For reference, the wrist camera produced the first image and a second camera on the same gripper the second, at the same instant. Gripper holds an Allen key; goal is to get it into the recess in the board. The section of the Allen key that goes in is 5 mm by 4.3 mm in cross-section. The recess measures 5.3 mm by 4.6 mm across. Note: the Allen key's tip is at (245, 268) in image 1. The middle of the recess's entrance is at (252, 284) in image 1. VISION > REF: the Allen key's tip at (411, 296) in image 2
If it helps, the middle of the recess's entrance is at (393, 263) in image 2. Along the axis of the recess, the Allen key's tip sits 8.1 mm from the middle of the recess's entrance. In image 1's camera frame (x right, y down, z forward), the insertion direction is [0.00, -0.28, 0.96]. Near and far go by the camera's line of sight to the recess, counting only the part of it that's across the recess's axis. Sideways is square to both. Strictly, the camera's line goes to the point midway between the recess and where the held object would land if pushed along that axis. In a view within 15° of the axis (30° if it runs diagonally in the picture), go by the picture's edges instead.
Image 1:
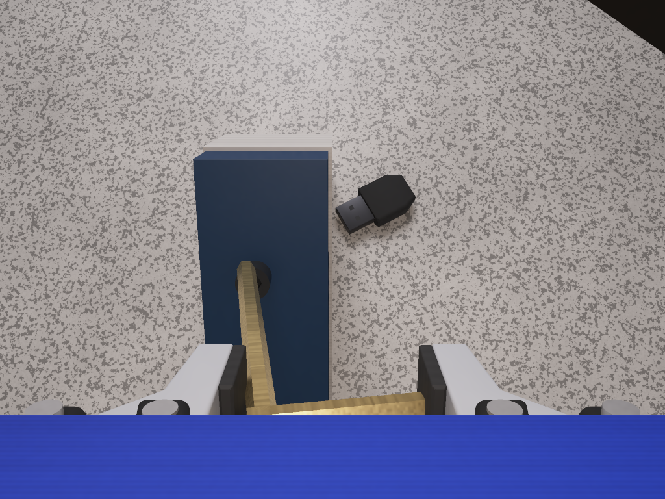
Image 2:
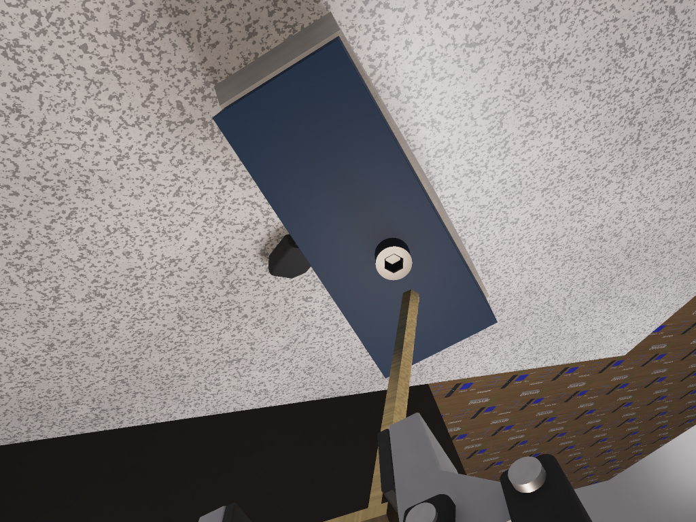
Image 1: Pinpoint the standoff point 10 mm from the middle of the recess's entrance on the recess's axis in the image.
(247, 296)

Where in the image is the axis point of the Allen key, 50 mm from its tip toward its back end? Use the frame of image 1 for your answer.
(255, 351)

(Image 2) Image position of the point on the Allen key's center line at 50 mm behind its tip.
(394, 420)

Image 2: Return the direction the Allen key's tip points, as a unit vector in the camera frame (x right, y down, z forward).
[0.16, -0.44, 0.89]

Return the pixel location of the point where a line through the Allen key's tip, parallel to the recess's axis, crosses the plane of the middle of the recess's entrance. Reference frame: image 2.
(408, 284)

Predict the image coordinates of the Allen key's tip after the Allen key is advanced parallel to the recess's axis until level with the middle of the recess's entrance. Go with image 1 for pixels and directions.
(249, 259)

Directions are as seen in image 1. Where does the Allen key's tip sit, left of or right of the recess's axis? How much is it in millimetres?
Left, 3.3 mm

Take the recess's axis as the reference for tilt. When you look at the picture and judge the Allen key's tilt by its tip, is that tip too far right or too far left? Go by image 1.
The tip is too far left.

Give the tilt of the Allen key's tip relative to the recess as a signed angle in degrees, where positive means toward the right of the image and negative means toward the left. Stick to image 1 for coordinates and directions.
-10°

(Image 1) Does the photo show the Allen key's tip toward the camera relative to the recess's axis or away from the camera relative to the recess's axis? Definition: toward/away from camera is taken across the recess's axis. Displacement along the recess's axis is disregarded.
Toward

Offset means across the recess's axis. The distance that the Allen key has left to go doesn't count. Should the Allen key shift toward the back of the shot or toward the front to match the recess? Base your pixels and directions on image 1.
Toward the back

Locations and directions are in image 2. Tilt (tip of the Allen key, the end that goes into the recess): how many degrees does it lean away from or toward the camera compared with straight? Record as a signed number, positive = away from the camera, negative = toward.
-2°

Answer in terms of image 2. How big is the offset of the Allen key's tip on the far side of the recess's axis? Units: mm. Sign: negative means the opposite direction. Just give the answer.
+7.0

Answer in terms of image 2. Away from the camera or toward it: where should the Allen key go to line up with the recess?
Toward it
